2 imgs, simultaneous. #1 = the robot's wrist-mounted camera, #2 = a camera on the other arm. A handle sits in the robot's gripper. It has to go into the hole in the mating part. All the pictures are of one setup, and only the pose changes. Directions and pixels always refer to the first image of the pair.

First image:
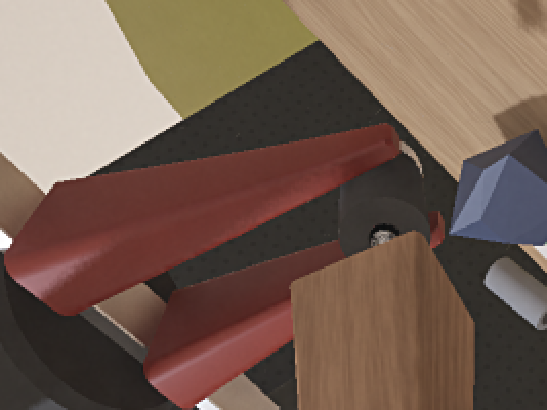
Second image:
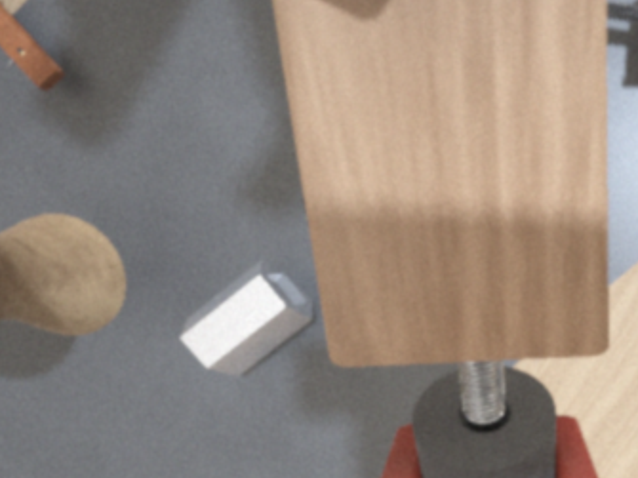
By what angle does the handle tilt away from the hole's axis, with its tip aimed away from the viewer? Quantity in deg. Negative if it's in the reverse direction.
-1

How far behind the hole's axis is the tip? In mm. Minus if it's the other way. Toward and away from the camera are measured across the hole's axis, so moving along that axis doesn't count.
0.0
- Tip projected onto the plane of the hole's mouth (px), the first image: (385, 238)

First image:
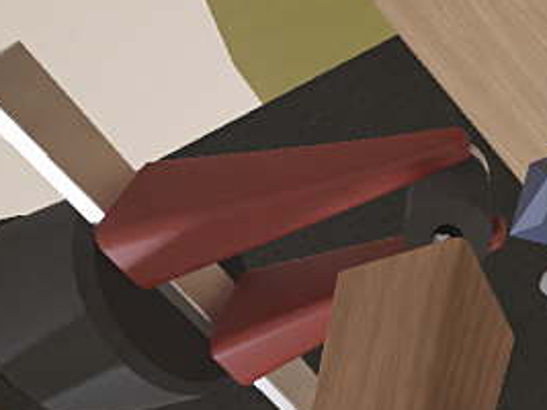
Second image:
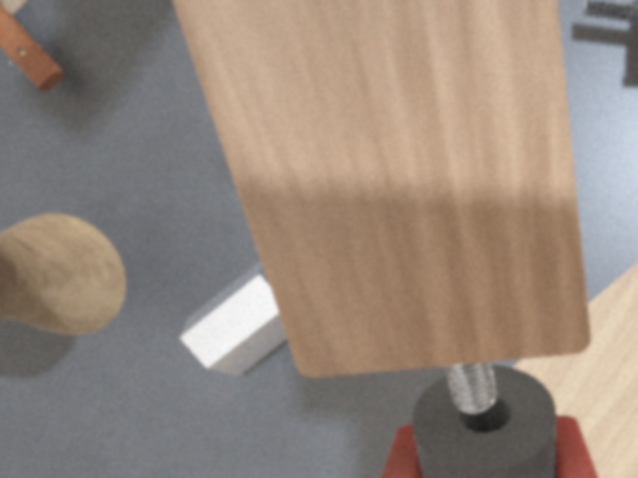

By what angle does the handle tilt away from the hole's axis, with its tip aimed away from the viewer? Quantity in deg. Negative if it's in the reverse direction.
0

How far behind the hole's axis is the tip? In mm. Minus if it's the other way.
-0.9
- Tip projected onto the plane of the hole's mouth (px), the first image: (444, 234)

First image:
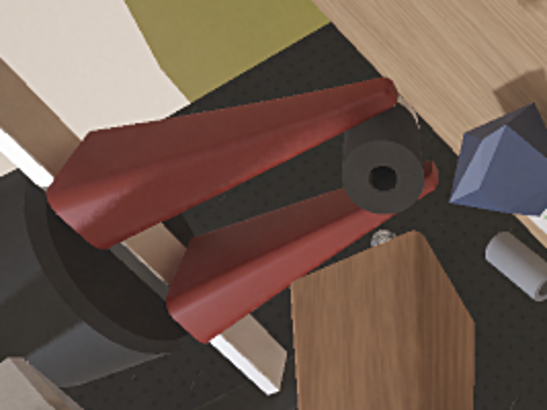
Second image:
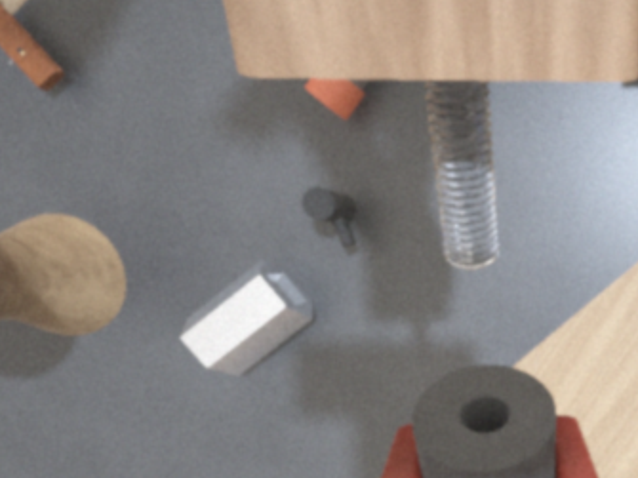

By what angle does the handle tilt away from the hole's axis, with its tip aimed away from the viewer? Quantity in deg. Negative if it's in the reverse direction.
0

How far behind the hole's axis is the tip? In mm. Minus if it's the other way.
0.0
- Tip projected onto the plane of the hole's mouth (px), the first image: (383, 179)

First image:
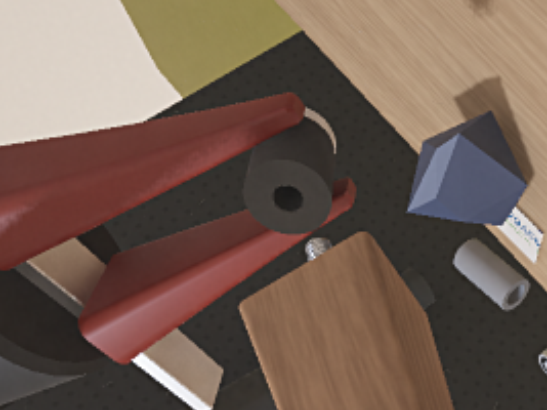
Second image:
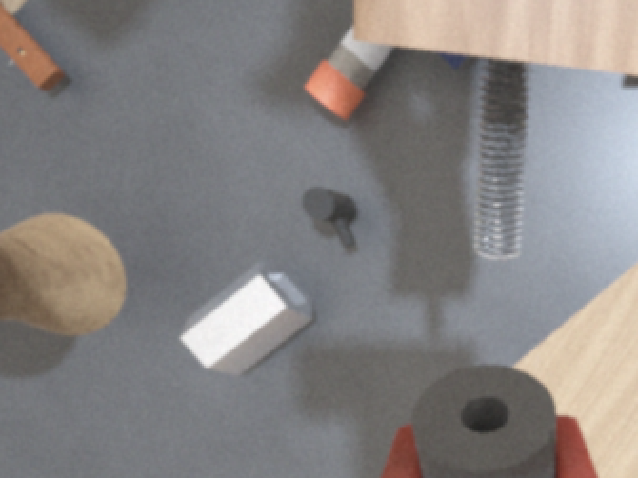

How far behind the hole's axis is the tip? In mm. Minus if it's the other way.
-3.0
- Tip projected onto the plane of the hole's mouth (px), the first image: (323, 195)
